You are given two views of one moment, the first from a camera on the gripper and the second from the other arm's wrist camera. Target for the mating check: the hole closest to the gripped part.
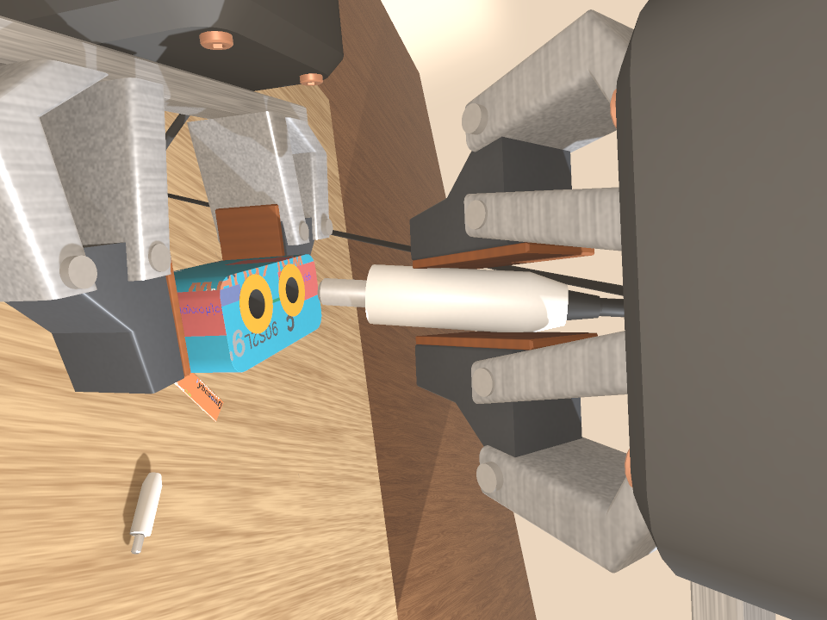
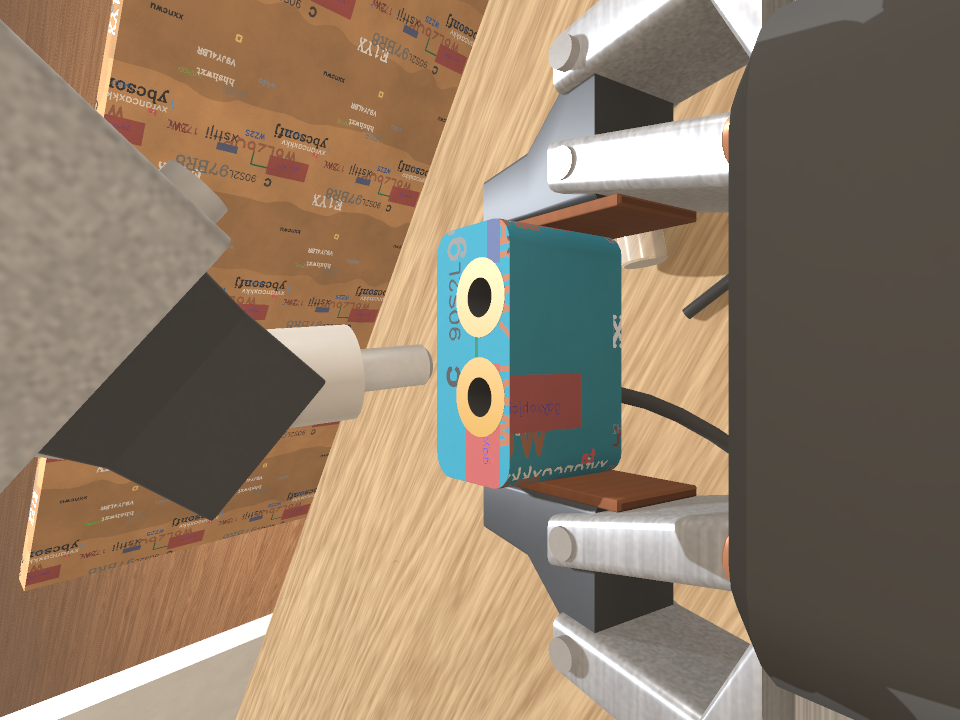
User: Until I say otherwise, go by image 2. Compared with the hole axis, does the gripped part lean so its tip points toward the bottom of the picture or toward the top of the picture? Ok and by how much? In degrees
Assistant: 5 degrees up
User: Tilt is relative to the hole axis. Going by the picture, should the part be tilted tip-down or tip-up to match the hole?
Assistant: tip-down
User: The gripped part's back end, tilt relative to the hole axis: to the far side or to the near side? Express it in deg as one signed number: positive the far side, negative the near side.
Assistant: 7
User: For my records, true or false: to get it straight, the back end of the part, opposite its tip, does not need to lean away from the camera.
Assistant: True
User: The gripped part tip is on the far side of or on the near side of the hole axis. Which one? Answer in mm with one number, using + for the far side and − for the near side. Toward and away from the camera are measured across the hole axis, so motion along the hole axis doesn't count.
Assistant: 0
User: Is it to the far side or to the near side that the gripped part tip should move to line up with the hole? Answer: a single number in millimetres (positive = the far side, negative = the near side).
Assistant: 0
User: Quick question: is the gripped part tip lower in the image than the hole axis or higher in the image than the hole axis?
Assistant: higher
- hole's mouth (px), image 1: (292, 290)
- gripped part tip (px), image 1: (320, 291)
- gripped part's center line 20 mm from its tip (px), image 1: (416, 296)
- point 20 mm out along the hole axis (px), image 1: (378, 285)
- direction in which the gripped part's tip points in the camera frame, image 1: [-0.98, -0.06, 0.17]
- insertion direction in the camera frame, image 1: [-0.96, 0.04, 0.28]
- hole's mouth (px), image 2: (479, 397)
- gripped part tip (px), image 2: (426, 364)
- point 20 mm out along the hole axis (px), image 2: (351, 402)
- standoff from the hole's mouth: 9 mm
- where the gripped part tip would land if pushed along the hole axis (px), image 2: (480, 363)
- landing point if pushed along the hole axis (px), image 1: (281, 293)
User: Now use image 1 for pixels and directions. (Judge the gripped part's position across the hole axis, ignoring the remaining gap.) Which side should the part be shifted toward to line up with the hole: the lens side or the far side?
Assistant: the far side
